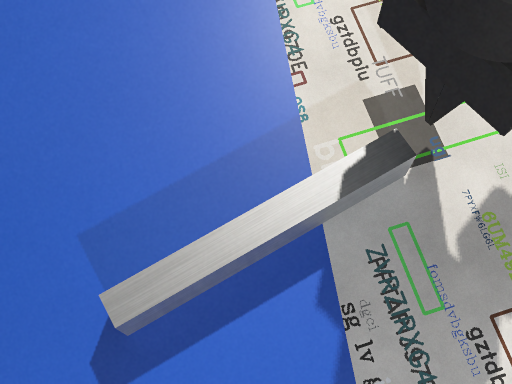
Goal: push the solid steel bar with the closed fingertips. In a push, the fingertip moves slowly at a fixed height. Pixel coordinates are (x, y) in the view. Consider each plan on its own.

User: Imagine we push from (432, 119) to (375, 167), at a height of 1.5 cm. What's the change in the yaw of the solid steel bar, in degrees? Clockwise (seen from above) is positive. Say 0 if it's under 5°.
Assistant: 0

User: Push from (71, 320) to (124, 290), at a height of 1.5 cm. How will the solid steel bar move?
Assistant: It slides along with almost no turn.

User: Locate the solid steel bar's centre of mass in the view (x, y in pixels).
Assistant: (263, 230)

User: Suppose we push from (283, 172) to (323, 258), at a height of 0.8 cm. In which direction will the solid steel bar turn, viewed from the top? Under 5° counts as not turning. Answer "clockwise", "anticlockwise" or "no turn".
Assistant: clockwise

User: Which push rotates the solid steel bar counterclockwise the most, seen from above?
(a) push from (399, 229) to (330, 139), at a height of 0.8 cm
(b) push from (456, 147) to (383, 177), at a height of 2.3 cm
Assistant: (a)

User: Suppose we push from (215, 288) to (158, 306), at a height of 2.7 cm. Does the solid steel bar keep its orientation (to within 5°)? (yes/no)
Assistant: yes
